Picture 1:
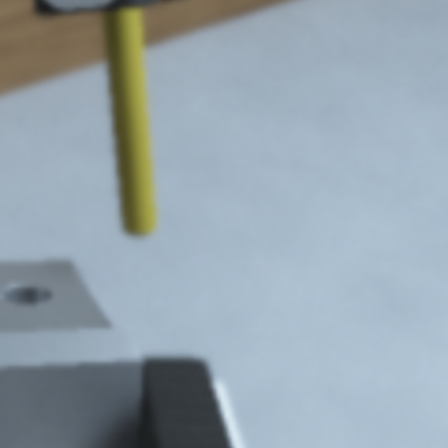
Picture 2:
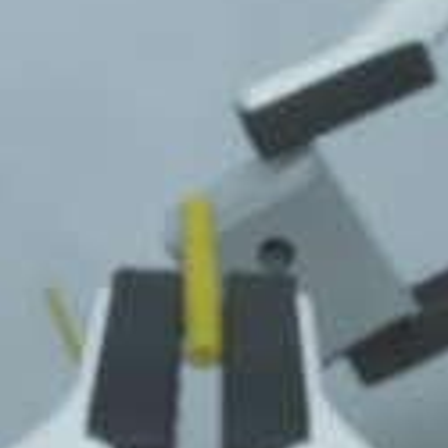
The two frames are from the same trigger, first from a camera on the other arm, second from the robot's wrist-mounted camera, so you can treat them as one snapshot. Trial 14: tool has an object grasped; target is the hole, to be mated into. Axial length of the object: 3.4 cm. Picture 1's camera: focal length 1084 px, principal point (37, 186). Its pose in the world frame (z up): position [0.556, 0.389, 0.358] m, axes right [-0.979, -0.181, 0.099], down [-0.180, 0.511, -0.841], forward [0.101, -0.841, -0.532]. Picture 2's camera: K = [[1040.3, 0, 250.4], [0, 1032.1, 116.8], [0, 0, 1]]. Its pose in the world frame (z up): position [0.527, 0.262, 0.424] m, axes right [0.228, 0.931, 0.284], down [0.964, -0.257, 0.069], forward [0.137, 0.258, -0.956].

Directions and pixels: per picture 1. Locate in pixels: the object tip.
(139, 232)
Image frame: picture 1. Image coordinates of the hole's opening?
(25, 294)
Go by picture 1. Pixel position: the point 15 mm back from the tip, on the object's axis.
(128, 100)
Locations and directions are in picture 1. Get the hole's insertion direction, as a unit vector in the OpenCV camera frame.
[-0.03, 0.96, 0.26]
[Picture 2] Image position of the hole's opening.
(276, 255)
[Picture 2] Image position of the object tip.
(196, 207)
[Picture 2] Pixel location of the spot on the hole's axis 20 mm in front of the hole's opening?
(286, 317)
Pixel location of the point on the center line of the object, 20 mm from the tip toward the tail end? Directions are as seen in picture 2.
(200, 285)
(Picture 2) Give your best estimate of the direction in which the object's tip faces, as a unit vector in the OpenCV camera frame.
[-0.07, -0.38, 0.92]
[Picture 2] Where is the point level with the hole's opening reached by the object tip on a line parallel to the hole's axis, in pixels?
(196, 195)
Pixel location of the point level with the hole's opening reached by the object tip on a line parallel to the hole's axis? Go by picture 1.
(137, 275)
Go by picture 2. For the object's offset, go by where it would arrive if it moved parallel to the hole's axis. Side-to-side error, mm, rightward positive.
-10.5 mm
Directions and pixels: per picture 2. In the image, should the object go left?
No
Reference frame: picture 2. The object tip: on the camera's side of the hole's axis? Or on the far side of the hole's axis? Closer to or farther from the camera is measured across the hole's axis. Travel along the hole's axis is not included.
Camera's side
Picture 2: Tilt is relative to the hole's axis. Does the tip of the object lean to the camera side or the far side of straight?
It leans to the camera side, by 8°.
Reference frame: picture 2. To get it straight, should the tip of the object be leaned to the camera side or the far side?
Lean it 8° to the far side.
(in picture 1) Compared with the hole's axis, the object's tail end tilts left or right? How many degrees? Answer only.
8° left
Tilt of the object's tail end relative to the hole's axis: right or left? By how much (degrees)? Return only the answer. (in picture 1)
8° left
